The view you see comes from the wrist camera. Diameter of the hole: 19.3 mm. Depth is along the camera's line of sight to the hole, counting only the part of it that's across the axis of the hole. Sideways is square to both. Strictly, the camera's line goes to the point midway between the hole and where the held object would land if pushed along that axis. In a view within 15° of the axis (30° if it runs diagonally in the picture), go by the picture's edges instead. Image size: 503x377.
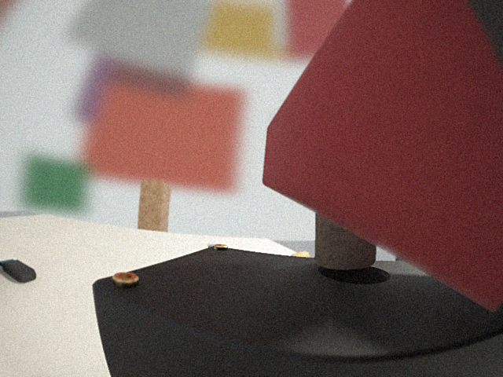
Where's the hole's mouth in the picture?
[354, 272]
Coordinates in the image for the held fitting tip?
[345, 262]
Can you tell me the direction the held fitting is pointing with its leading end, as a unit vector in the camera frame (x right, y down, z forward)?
[-0.01, 0.99, -0.12]
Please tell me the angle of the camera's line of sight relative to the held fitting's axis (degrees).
77
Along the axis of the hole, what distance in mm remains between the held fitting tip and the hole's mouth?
1.8 mm
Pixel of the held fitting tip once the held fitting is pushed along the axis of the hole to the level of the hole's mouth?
[344, 268]
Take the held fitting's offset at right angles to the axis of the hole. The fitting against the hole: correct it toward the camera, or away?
toward the camera
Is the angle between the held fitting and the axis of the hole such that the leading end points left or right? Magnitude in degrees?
5° right
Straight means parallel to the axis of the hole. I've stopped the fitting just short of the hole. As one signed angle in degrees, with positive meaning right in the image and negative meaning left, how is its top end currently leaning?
-5°
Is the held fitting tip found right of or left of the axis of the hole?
left
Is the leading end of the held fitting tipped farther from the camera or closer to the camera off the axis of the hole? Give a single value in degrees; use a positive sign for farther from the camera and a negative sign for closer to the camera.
0
